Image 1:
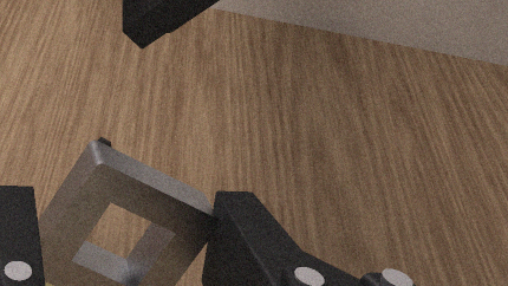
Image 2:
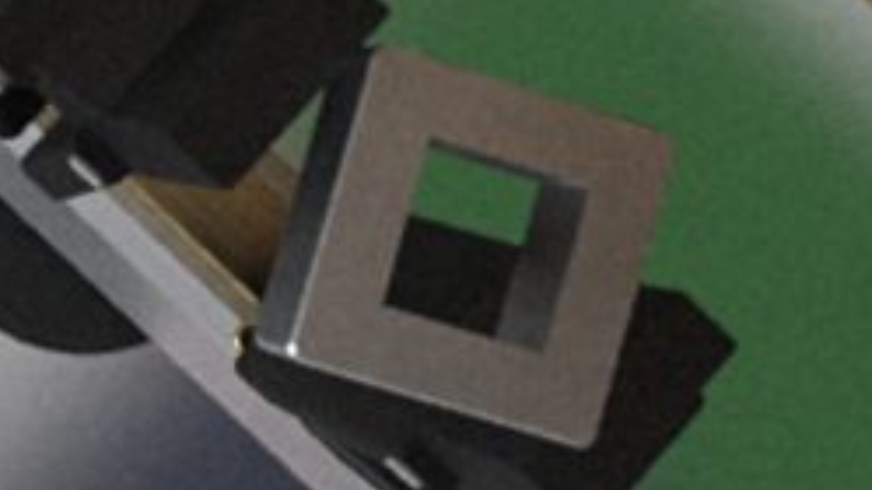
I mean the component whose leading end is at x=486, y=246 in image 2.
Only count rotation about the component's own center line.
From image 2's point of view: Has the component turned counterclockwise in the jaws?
Yes
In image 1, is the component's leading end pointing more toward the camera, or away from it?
Away
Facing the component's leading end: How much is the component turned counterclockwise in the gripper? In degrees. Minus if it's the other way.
26
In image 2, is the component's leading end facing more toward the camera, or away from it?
Toward
